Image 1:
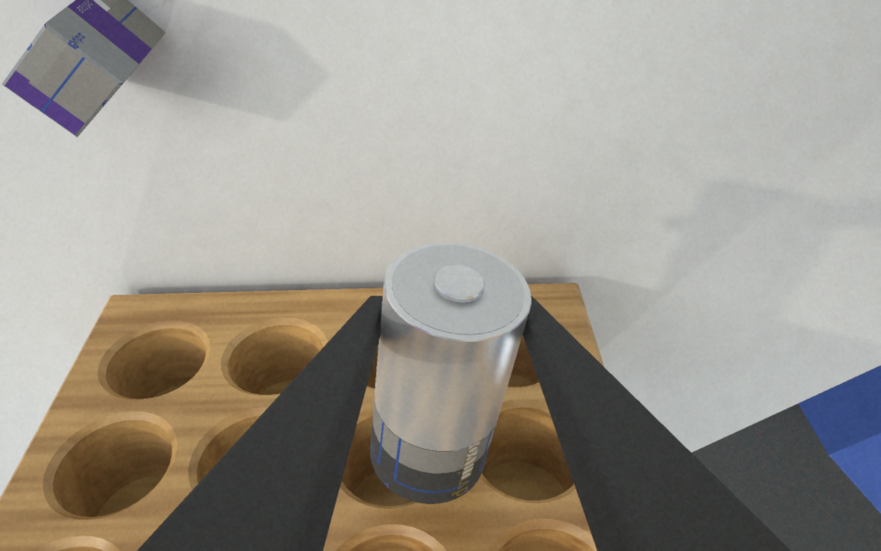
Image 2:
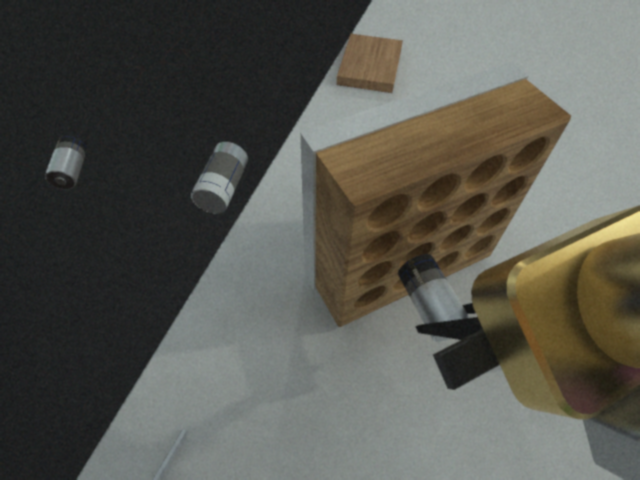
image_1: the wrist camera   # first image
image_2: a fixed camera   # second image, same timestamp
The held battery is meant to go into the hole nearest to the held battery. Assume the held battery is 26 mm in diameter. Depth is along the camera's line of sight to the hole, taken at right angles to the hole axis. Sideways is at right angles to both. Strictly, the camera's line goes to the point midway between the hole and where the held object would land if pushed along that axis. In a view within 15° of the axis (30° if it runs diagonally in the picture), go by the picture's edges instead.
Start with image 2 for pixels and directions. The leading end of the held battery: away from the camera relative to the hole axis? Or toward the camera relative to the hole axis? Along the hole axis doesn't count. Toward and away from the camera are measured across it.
toward

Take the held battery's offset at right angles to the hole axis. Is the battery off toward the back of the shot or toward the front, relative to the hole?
Toward the front

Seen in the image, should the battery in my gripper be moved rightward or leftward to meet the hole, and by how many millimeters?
Rightward, 4.9 mm

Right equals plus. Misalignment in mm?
-4.9 mm

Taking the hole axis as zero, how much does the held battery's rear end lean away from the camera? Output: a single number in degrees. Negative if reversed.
-4

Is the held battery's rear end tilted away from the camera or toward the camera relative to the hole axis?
toward
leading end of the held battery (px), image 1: (427, 452)
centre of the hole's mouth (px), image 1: (391, 451)
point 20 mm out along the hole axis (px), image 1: (387, 398)
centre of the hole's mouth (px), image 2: (417, 256)
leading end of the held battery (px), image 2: (415, 265)
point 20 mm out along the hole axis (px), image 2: (434, 278)
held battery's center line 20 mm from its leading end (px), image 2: (429, 290)
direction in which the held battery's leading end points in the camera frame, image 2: [-0.34, -0.77, 0.54]
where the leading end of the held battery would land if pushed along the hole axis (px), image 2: (408, 256)
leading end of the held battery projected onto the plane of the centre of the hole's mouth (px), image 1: (428, 472)

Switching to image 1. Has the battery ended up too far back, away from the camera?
No

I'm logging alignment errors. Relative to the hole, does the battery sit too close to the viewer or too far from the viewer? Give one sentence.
It sits too close to the viewer.

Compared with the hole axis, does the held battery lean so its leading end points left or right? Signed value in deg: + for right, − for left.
-7

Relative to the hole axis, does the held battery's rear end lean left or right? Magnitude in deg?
right, 7°
